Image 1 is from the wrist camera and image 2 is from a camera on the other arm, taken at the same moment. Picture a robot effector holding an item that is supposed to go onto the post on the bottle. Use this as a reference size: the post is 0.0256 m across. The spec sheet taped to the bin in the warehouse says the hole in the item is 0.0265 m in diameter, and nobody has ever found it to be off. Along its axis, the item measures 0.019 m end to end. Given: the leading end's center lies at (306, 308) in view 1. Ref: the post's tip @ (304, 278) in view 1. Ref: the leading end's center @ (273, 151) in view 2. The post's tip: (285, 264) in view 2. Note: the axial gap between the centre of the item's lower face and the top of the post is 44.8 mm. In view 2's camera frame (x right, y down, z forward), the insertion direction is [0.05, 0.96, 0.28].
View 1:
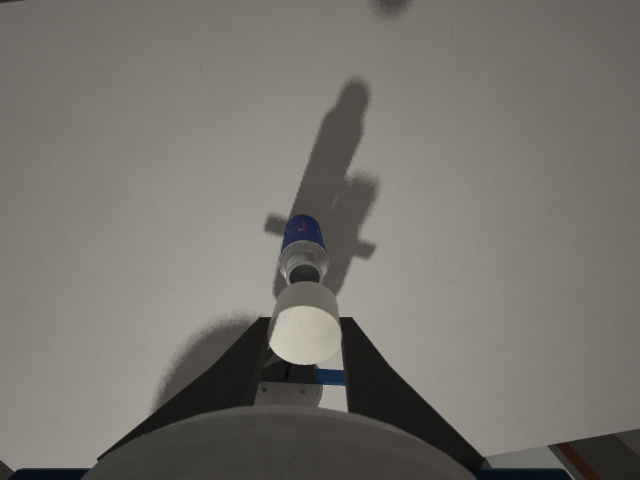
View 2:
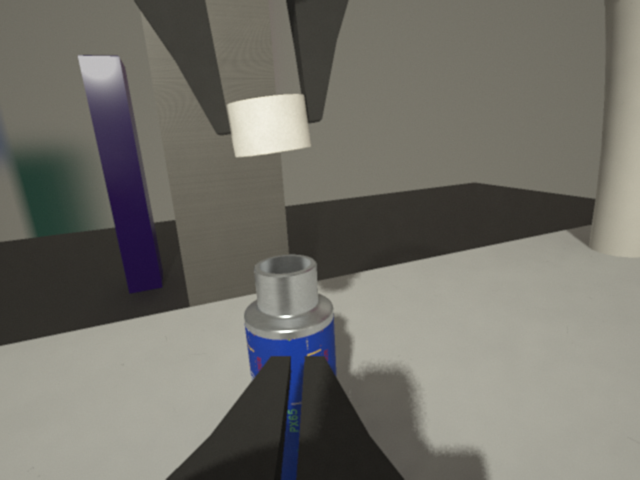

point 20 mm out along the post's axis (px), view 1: (305, 294)
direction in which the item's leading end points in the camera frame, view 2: [0.14, 0.95, 0.28]
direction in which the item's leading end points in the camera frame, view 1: [0.00, -0.36, 0.93]

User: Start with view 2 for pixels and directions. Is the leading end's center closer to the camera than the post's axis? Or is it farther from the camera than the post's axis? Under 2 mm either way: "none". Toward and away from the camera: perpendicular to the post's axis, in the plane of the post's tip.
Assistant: farther

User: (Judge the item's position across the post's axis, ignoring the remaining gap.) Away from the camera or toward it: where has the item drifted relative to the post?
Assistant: Away from it
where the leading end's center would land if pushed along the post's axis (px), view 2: (282, 257)
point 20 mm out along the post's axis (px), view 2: (281, 216)

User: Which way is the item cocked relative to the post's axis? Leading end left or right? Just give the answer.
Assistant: right

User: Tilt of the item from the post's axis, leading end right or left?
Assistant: right
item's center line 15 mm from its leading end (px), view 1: (305, 329)
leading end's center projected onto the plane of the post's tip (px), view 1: (304, 266)

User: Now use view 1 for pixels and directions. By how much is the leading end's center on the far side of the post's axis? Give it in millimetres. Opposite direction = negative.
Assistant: -9.2
